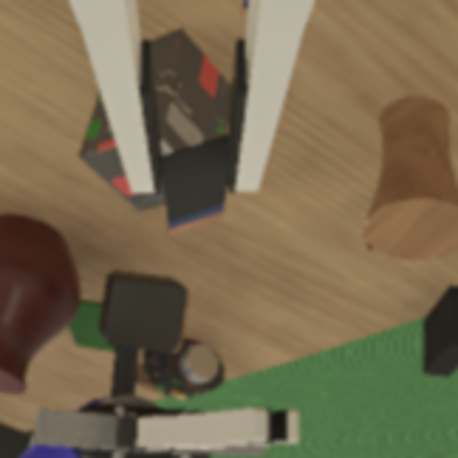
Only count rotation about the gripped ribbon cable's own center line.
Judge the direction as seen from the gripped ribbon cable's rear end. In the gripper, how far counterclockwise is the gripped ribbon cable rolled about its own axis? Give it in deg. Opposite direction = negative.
19
